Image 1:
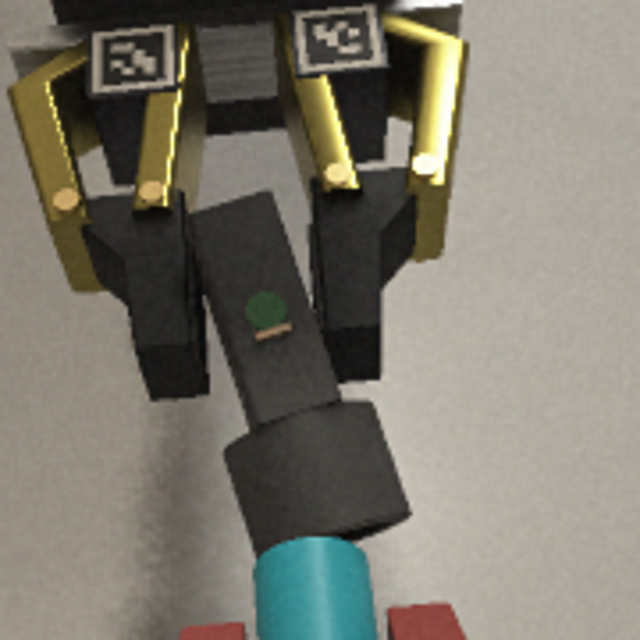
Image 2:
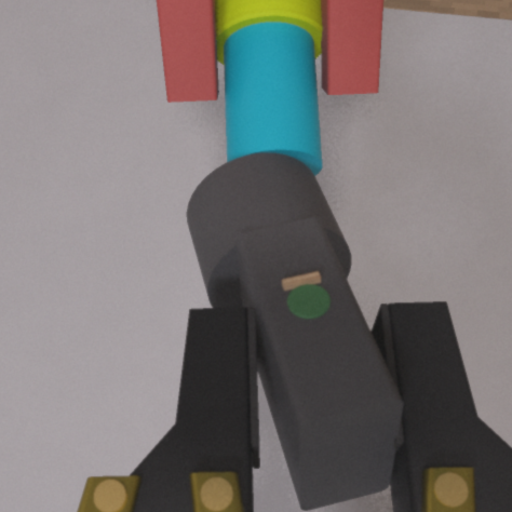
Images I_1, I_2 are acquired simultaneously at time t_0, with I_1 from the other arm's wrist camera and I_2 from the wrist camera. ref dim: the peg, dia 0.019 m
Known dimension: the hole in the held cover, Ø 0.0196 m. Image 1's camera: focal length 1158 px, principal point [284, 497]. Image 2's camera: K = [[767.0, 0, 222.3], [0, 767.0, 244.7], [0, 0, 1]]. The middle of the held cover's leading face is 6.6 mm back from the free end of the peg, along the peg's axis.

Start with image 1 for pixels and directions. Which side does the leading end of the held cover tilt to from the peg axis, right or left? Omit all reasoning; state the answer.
Right
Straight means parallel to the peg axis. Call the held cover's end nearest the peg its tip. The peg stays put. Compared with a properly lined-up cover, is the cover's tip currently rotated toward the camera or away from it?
The tip is rotated 27° away from the camera.
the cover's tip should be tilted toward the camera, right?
yes
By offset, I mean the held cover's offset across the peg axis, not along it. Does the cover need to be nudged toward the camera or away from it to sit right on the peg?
Toward it
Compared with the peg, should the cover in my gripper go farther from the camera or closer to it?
It should go closer to the camera.
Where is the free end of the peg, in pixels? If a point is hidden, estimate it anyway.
[310, 569]
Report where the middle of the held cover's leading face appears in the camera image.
[335, 541]
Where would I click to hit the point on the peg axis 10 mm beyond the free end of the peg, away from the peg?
[305, 518]
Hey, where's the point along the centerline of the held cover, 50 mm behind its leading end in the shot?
[245, 271]
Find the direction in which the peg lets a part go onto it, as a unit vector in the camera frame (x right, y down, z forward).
[0.07, 0.81, -0.58]
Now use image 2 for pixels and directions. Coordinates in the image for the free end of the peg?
[274, 169]
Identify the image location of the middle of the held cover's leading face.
[252, 205]
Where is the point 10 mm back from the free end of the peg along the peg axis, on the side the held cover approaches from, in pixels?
[277, 216]
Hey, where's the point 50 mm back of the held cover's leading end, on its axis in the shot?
[332, 418]
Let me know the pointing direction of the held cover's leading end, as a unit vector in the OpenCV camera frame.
[-0.22, -0.70, 0.68]
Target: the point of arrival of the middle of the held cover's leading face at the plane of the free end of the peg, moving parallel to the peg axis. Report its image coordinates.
[251, 175]
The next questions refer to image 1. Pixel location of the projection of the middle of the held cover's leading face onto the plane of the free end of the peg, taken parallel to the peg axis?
[339, 574]
